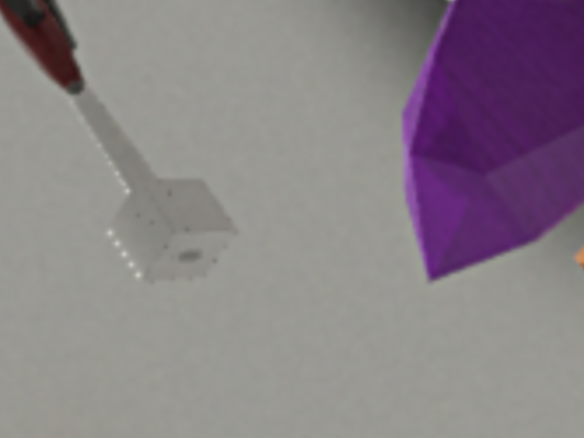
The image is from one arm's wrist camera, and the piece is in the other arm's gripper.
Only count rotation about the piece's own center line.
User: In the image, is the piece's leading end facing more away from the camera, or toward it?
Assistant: Toward
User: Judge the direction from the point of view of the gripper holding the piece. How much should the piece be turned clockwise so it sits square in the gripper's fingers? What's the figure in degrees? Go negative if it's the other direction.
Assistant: -31.0
